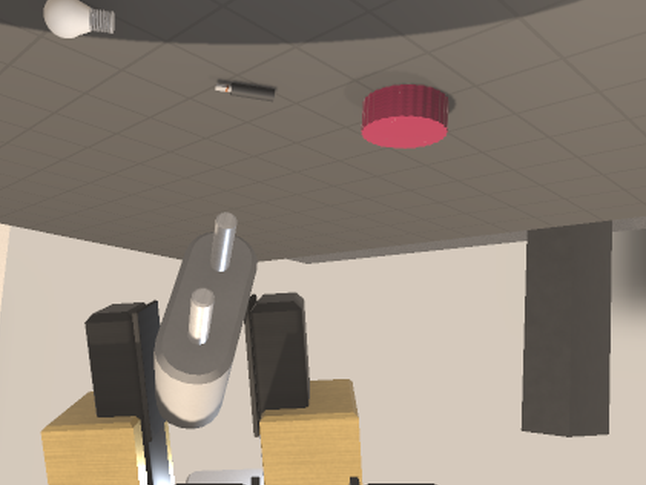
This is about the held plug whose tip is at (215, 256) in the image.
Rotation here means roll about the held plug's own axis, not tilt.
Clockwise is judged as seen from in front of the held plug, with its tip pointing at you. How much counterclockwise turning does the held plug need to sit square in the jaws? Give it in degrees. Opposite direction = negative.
12.1

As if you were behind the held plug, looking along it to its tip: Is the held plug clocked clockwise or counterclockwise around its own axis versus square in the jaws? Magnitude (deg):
12.1 degrees counterclockwise

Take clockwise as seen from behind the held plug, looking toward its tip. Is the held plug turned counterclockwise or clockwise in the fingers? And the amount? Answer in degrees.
12.1 degrees counterclockwise

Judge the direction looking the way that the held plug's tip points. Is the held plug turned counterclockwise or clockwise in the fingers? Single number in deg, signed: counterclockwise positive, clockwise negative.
12.1
